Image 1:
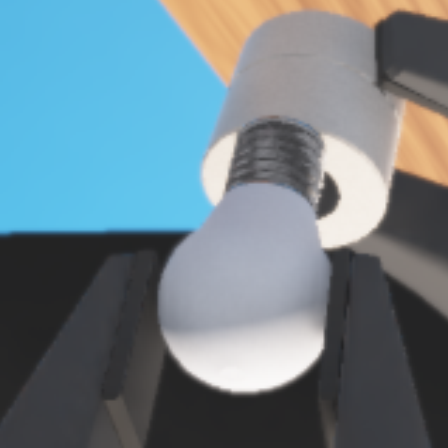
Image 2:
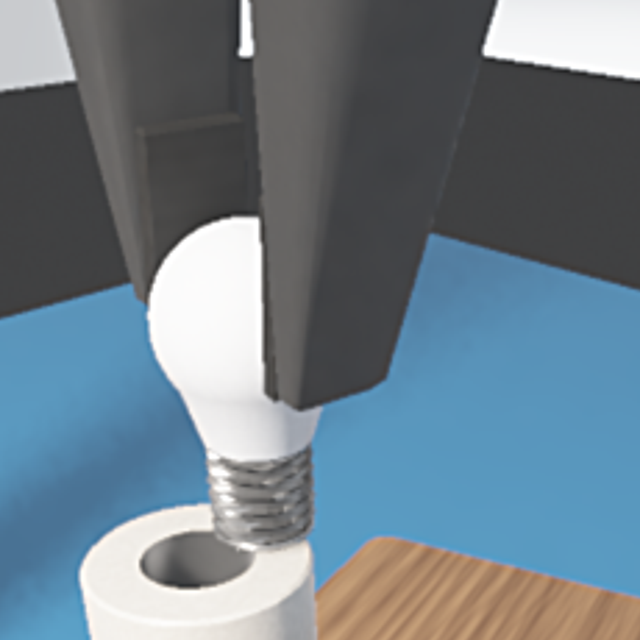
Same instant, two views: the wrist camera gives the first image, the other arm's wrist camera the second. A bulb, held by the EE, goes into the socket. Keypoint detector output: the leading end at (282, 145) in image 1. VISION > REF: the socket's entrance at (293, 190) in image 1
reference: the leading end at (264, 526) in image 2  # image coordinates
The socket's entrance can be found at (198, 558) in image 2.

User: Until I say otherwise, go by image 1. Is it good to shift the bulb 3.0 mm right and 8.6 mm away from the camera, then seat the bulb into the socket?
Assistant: Not yet. Tilt the bulb's tail end 3.1 degrees left, pivoting on its leading end. Then make that move, and push it straight in.
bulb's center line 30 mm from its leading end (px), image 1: (241, 336)
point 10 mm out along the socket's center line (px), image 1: (278, 246)
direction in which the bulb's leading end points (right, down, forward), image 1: [0.02, -0.73, 0.69]
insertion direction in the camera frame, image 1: [0.07, -0.71, 0.70]
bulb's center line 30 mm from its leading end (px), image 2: (247, 274)
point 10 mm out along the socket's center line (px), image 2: (188, 478)
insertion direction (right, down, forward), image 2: [-0.01, 0.84, 0.54]
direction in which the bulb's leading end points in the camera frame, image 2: [-0.02, 0.81, 0.58]
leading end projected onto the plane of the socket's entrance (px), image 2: (265, 531)
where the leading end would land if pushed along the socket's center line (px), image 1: (283, 142)
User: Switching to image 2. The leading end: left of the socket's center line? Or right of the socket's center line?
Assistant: right
